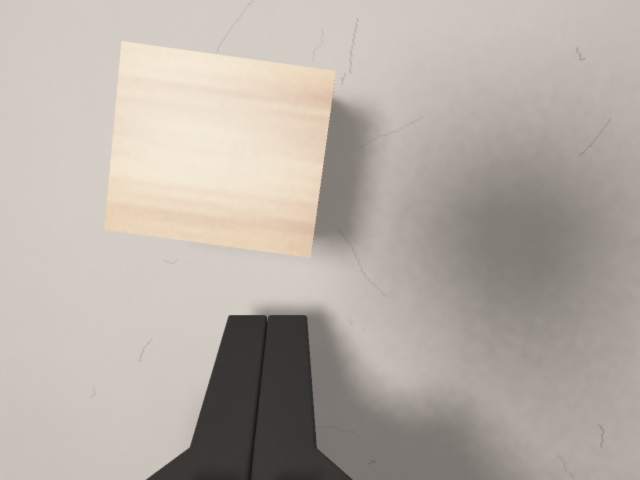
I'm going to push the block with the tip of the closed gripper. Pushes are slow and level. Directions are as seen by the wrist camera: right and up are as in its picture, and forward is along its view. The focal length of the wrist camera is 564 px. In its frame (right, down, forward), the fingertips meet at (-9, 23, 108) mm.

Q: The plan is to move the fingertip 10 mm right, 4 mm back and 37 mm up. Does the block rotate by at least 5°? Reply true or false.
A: true

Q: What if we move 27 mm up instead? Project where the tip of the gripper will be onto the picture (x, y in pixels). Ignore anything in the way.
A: (271, 217)
